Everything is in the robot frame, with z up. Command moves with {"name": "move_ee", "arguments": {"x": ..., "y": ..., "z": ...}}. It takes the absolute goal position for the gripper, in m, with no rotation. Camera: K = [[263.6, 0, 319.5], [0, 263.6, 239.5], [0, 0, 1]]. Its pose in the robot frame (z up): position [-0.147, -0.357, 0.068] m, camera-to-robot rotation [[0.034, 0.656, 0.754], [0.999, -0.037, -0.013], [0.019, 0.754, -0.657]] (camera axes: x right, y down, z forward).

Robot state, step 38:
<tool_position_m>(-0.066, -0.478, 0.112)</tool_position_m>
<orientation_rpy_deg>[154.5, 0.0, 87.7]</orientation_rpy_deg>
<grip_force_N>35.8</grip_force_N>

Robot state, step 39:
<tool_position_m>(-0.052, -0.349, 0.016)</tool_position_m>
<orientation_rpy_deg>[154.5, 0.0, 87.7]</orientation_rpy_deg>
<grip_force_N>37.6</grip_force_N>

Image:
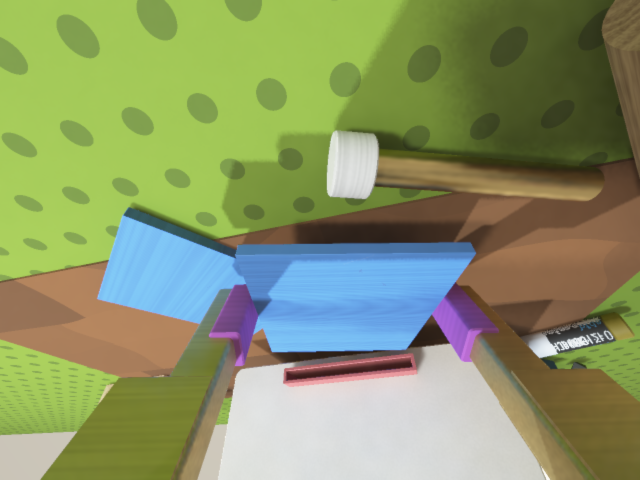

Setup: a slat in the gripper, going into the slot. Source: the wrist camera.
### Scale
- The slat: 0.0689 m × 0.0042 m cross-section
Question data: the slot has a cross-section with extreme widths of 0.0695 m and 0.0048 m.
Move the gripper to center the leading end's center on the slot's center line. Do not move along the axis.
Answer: {"name": "move_ee", "arguments": {"x": -0.052, "y": -0.349, "z": 0.023}}

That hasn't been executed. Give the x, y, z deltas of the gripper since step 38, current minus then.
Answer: (0.014, 0.129, -0.096)

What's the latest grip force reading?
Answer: 37.6 N
